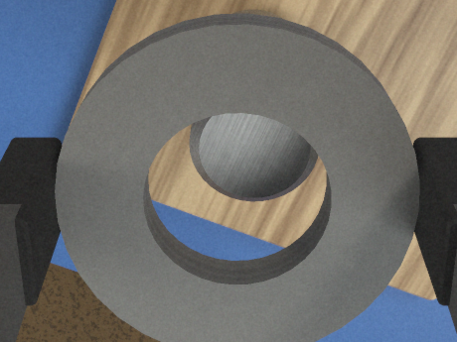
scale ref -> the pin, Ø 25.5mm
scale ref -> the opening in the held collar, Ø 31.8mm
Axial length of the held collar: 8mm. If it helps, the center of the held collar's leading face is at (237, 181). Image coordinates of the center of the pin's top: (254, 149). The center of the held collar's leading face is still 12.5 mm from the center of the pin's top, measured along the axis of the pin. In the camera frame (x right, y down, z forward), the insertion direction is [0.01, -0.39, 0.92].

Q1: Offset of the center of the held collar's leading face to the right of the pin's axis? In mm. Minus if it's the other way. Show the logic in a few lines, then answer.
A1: Leading end at (237, 181), pin at (254, 149)
Gap along the axis ≈ 12.5 mm
Pushed straight on, it lands at (237, 149)
Its miss has a component of 16.8 px left
Scale that way ≈ 5.2 px/mm
Offset = 16.8 / 5.2 = 3.2 mm
=> -3.2
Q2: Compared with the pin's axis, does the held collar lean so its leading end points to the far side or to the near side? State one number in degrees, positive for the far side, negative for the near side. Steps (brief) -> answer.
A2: If it were straight, the held collar would be seen about 29° from end-on
It's seen about 24° from end-on
Its rear end leans 29 - 24 = 5° to the near side, so its leading end points to the far side
=> 5
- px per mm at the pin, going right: 5.2
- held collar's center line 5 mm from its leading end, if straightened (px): (237, 195)
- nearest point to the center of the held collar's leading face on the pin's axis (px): (255, 181)
